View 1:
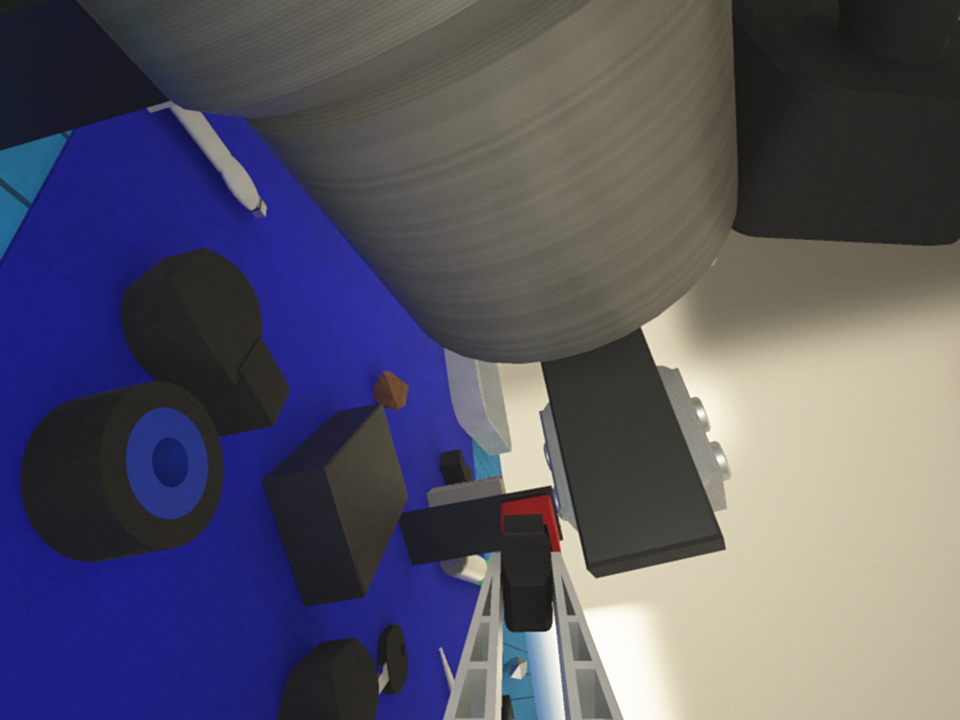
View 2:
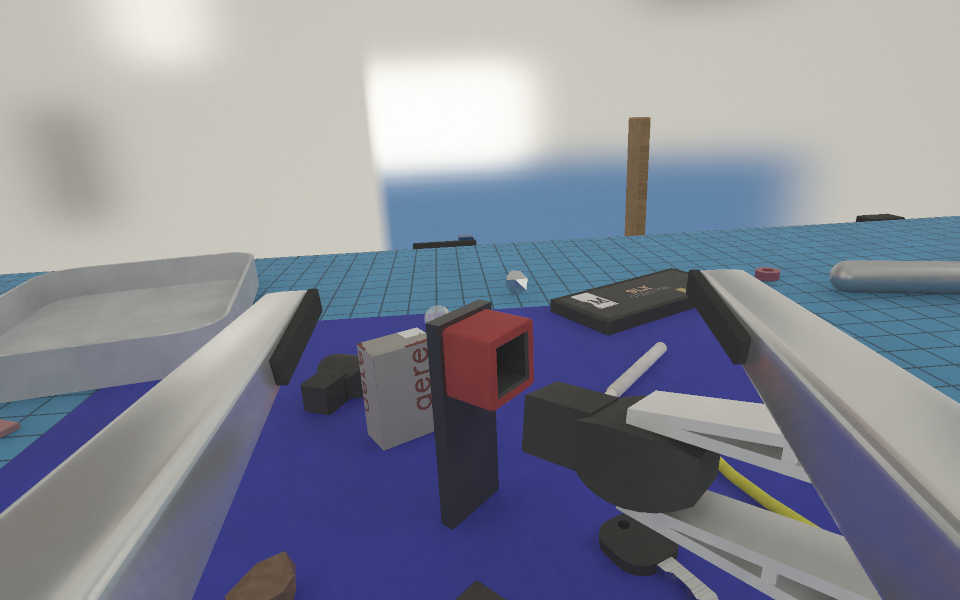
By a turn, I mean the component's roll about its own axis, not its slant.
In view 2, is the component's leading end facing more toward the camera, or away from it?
away
